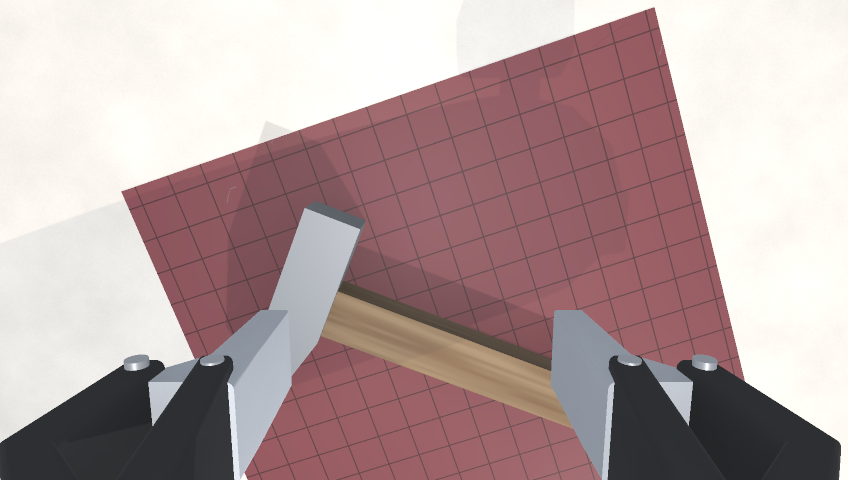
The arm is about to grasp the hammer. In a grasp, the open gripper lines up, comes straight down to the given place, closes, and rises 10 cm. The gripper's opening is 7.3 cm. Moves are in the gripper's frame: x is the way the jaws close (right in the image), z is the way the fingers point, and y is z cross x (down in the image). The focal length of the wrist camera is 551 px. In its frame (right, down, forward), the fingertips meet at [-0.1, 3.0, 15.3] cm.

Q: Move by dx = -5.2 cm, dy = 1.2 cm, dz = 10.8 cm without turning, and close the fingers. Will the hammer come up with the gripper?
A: No

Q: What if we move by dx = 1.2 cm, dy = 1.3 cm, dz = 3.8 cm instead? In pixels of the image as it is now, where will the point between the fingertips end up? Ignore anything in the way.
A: [456, 344]

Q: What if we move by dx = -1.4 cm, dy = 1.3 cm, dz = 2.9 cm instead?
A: [378, 353]
